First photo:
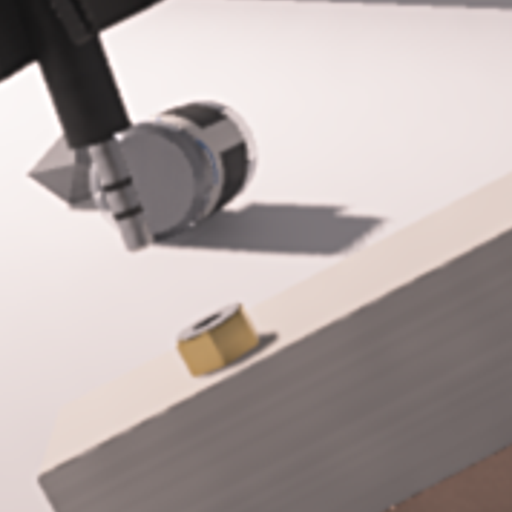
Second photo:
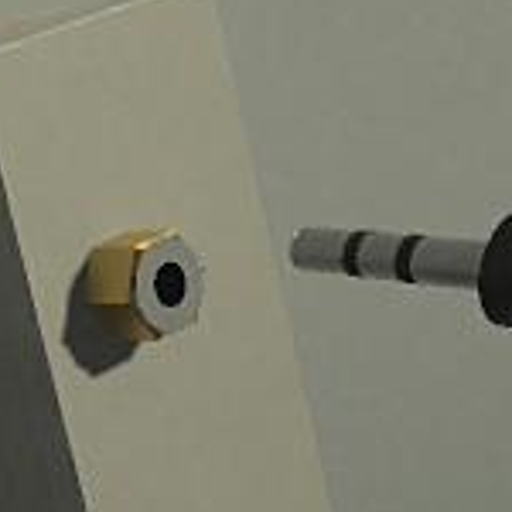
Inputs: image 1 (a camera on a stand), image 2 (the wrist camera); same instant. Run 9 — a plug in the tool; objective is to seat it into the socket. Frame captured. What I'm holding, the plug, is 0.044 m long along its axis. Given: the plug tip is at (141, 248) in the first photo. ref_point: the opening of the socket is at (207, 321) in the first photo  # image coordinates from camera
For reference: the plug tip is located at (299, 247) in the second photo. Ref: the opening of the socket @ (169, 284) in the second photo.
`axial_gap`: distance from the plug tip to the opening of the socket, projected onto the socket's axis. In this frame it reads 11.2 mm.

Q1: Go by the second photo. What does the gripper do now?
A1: Swing the plug's back end 8.5° toward the top of the picture, pivoting on its tip. Shift the plug 2.7 mm toward the bottom of the picture. Then push it straight in.
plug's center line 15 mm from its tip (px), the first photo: (97, 129)
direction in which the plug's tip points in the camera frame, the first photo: [0.33, 0.94, 0.11]
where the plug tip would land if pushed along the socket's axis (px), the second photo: (165, 253)
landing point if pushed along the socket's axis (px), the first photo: (186, 332)
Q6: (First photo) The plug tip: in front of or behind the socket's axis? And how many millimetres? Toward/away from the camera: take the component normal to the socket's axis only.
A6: behind, 0.7 mm
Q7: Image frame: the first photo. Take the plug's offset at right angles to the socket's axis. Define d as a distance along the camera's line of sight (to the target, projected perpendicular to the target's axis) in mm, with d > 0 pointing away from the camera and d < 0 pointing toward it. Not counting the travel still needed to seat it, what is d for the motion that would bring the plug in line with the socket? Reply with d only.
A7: -0.7
